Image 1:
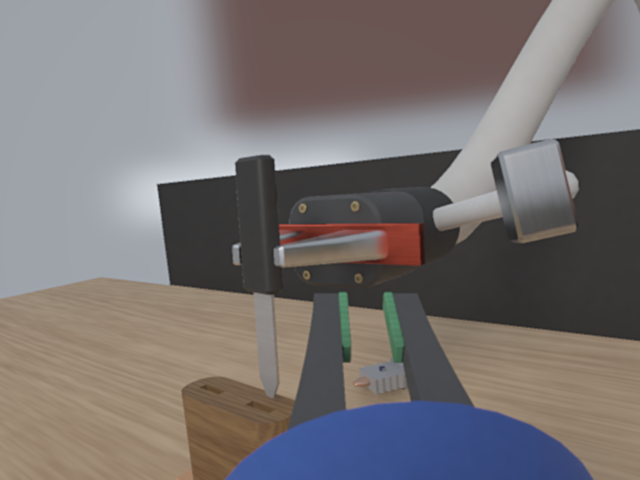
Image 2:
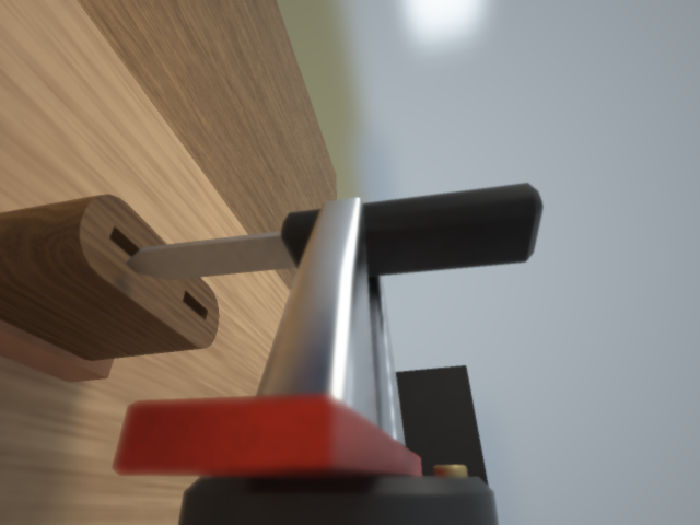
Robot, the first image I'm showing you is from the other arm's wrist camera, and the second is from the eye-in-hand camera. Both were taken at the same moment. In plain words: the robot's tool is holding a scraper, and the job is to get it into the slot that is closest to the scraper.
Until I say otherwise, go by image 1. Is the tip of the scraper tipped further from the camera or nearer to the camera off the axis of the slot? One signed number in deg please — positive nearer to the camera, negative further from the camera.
1
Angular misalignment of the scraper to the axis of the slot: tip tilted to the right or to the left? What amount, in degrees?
left, 2°
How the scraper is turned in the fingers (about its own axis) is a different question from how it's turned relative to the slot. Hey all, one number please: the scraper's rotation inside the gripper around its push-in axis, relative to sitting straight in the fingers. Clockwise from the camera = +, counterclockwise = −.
10°
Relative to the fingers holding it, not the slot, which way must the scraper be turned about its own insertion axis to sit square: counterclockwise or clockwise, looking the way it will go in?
Counterclockwise
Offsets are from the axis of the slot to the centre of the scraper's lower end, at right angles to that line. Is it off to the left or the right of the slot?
right
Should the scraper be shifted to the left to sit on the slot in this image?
Yes
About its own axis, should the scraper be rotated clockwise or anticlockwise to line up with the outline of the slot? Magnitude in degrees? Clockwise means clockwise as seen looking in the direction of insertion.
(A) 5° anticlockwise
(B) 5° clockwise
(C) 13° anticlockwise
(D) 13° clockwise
A
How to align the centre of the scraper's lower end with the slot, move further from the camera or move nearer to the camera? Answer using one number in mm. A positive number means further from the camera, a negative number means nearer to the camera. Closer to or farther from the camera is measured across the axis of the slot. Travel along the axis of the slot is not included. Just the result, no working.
-4.4
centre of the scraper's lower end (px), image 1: (270, 396)
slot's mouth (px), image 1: (260, 407)
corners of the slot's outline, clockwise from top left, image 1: (245, 404), (252, 400), (276, 409), (268, 413)
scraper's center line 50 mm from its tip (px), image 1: (263, 289)
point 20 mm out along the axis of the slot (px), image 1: (255, 364)
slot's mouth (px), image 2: (130, 248)
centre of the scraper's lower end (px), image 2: (131, 267)
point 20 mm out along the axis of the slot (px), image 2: (193, 239)
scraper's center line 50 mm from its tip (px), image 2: (297, 249)
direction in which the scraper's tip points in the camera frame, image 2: [-0.98, 0.10, 0.18]
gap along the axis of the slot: 2.1 mm
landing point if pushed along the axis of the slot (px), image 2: (124, 268)
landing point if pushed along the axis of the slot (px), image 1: (271, 401)
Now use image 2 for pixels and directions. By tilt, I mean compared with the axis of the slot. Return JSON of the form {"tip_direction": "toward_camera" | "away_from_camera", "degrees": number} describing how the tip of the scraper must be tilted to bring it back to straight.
{"tip_direction": "toward_camera", "degrees": 2}
